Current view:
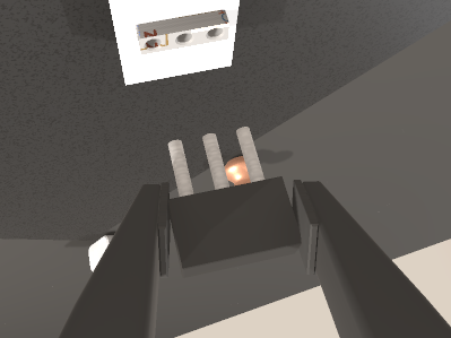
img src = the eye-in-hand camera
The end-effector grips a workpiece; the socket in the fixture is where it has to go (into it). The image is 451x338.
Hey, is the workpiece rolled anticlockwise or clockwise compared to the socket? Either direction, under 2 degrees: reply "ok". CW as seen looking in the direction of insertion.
ok
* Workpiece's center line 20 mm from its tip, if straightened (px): (223, 190)
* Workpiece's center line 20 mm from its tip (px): (223, 190)
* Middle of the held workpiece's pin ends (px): (209, 136)
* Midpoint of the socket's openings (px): (184, 39)
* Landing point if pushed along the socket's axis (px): (184, 40)
